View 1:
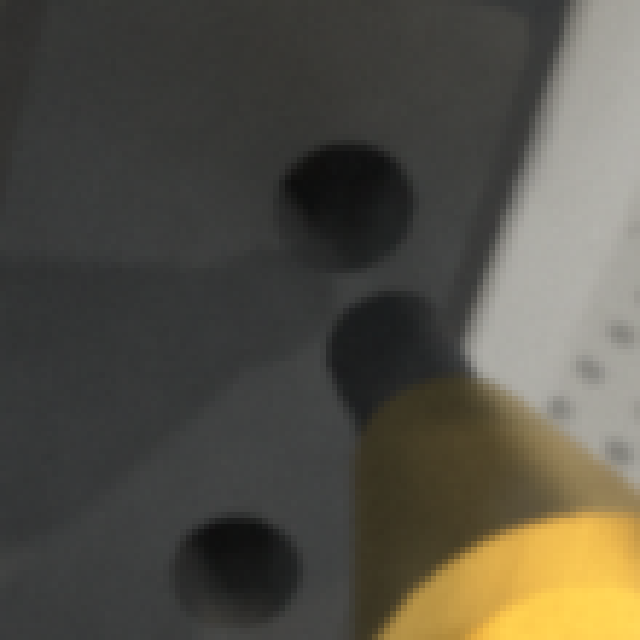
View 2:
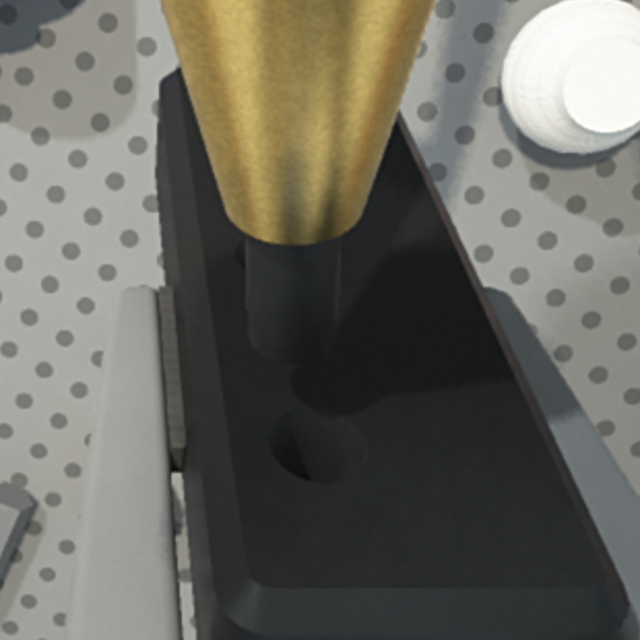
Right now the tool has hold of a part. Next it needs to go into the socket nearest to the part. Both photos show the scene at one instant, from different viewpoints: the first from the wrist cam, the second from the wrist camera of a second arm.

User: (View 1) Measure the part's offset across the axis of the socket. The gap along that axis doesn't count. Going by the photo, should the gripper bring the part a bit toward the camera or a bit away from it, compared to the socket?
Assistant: A bit toward the camera, 5 mm.
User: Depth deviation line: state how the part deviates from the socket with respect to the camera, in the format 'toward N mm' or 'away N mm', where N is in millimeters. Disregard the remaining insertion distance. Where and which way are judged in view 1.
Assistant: away 5 mm
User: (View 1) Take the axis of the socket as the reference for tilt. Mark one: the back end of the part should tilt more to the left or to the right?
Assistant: left
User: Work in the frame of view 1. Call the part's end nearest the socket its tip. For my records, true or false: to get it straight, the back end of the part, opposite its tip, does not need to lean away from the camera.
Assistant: True
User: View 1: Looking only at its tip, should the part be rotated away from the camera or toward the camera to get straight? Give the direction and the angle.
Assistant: Away from the camera, 3°
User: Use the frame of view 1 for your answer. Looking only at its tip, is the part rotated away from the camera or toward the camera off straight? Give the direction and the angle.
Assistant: Toward the camera, 3°
